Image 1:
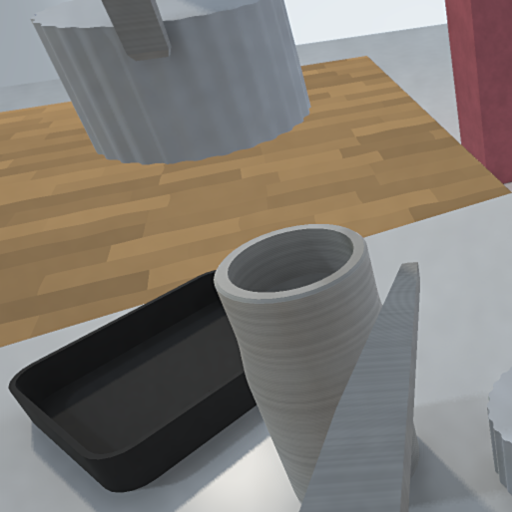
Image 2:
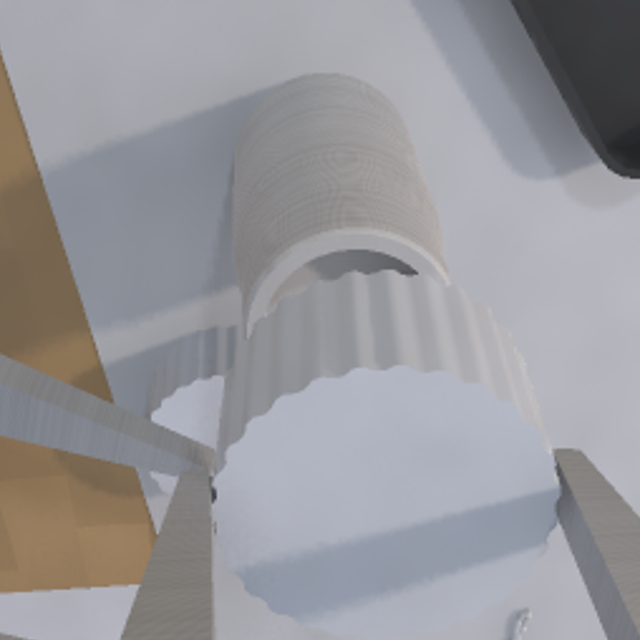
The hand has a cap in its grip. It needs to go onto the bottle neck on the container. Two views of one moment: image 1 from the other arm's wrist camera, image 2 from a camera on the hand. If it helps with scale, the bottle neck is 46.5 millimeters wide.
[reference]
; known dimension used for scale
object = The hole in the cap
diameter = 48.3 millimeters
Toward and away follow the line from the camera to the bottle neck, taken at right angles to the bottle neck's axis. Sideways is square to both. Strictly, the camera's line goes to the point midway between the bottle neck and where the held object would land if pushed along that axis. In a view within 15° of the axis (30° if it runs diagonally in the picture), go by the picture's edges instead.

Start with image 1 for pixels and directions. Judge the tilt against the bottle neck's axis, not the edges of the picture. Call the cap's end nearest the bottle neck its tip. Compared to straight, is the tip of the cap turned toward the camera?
No

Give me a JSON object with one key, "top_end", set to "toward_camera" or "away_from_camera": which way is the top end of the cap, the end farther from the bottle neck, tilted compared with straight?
{"top_end": "toward_camera"}

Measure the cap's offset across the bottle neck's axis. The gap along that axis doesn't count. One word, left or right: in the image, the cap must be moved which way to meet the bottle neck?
right
